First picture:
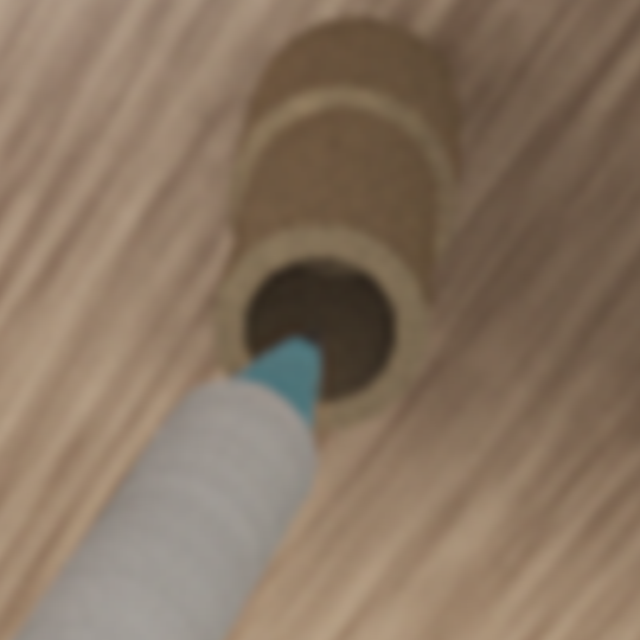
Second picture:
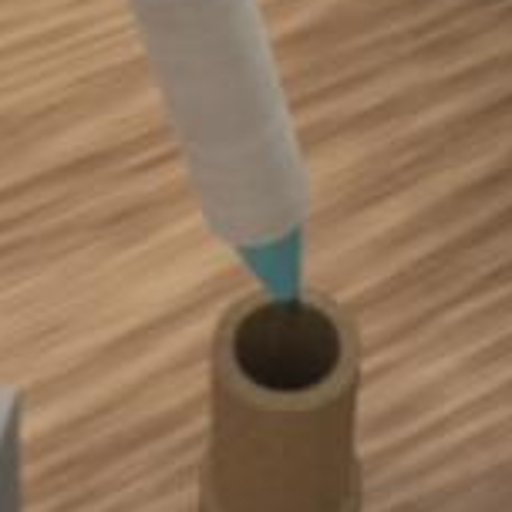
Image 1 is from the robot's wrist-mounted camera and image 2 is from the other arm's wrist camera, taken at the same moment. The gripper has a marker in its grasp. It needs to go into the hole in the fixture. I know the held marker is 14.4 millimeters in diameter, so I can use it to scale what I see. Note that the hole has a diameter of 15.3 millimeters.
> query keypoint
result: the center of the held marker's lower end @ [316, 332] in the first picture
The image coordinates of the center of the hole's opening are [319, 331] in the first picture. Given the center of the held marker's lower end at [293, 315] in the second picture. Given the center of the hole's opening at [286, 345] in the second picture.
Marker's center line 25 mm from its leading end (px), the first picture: [237, 457]
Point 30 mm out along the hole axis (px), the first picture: [297, 464]
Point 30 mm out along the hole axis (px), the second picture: [293, 212]
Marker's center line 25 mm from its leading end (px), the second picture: [256, 199]
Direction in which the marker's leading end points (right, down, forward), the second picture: [0.18, 0.74, 0.64]
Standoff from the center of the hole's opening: 0.0049 m
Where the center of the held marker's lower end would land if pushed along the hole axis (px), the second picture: [292, 335]
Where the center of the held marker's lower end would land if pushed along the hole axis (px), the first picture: [320, 313]
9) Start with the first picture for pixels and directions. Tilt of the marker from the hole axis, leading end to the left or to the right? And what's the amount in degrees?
11.8° right
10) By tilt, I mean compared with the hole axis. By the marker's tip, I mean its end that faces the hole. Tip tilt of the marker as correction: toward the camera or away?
As correction, the tip should be tilted 5.7° away from the camera.
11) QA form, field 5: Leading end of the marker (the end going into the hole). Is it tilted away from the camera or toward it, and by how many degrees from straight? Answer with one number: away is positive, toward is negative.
-5.7°
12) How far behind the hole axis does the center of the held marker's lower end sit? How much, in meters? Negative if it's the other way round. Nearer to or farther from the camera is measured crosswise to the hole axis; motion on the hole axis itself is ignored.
-0.0018
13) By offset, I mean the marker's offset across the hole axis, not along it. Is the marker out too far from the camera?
No
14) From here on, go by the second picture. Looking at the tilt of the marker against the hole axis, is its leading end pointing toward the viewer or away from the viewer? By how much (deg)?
1.6° toward
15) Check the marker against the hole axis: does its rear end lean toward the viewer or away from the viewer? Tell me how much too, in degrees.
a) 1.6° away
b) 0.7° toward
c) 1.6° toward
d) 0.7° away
a
